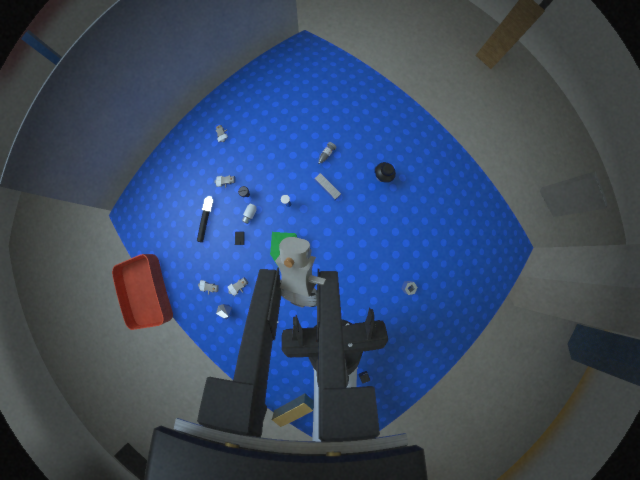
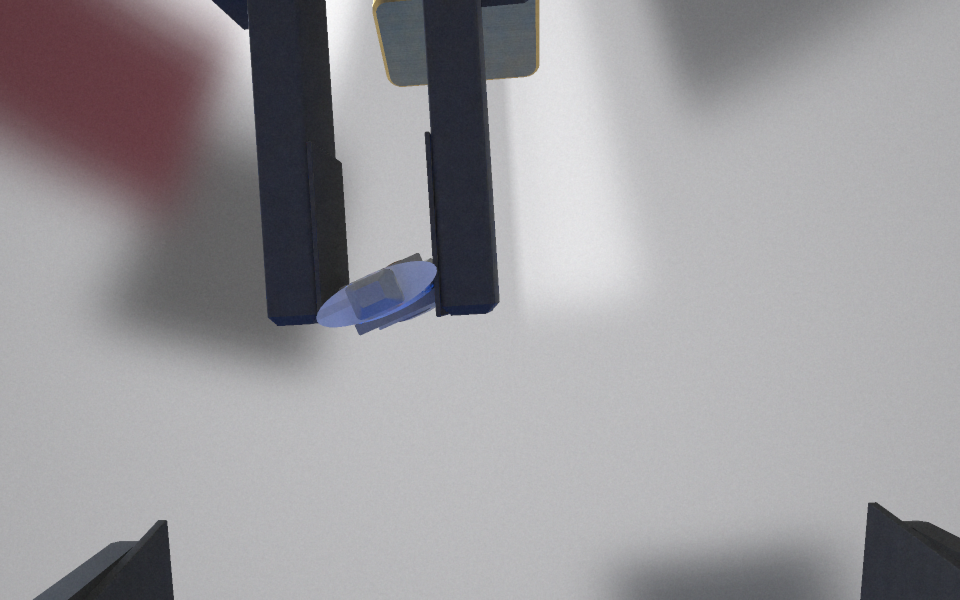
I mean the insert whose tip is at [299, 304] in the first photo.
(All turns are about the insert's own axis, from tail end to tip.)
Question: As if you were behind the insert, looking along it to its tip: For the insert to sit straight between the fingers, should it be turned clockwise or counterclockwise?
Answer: Counterclockwise
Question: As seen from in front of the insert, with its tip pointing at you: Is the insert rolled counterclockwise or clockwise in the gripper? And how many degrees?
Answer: Counterclockwise, 21 deg
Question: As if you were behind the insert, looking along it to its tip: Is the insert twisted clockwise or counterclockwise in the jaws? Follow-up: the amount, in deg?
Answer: Clockwise, 21 deg
